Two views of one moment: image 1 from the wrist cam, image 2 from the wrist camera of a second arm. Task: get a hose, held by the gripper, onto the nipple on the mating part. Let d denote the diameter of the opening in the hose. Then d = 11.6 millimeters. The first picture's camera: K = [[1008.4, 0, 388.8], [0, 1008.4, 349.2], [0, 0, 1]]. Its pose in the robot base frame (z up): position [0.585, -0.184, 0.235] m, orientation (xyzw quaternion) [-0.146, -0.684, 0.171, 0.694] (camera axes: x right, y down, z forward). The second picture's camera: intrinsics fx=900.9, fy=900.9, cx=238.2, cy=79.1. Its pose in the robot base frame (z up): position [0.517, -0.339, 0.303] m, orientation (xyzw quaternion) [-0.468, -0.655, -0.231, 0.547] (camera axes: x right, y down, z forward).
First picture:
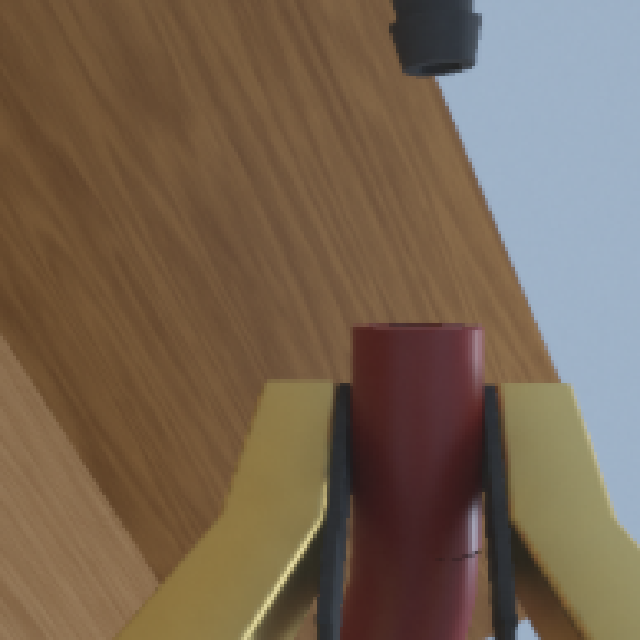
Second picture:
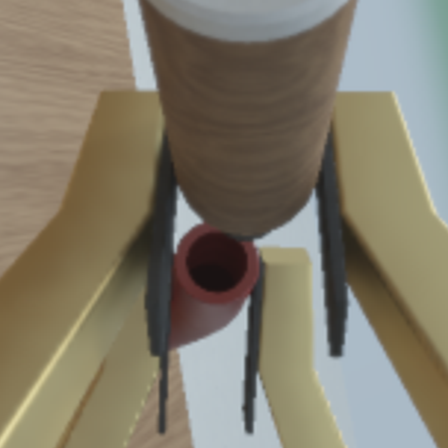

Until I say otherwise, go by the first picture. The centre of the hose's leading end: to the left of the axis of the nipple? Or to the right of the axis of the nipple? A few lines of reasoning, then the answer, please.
Leading end at (416, 325), nipple at (439, 68)
Gap along the axis ≈ 30.3 mm
Pushed straight on, it lands at (393, 72)
Its miss has a component of 46.1 px to the left
Scale that way ≈ 8.39 px/mm
Offset = 46.1 / 8.39 = 5.5 mm
Answer: Left

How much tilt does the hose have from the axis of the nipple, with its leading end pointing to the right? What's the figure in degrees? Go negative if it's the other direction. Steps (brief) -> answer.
Leading end at (416, 325)
20 mm back along its center line: (416, 489)
If it were straight, that would be at (432, 488)
The difference has a component of 15.5 px to the left
At about 8.18 px/mm, that's 15.5 / 8.18 = 1.9 mm
Its back end leans asin(1.9 / 20) = 5° that way, so its leading end points to the right
Answer: 5

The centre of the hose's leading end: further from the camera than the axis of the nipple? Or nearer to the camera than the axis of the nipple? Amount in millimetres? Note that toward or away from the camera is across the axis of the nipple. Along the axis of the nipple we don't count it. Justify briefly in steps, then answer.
The first picture: leading end at (416, 325), nipple at (439, 68)
The second picture: leading end at (217, 261), nipple at (246, 214)
Let g be the gap along the axis, d the offset away from the first picture's camera, and s the offset to the right in the first picture
s ≈ -5.5 mm
In the first picture it looks 29.6 mm out along the axis: 0.98 g + 0.21 d = 29.6
In the second picture it looks 8.7 mm out along the axis: 0.28 g - 0.96 d + 0.02 s = 8.7
Solving: g = 30.3 mm, d = -0.3 mm
Answer: 0.3 mm nearer

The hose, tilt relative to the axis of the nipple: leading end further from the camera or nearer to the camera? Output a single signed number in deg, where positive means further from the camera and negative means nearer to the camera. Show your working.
If it were straight, the hose would be seen about 92° from end-on
It's seen about 92° from end-on
Its back end leans 92 - 92 = 0°
Answer: 0
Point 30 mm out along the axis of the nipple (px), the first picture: (461, 318)
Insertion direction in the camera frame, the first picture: [-0.09, -0.99, -0.06]
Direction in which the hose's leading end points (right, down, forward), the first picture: [0.00, -1.00, -0.06]
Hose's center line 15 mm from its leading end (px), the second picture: (212, 278)
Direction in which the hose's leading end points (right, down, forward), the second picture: [0.09, -0.41, -0.91]
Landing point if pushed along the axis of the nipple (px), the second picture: (211, 216)
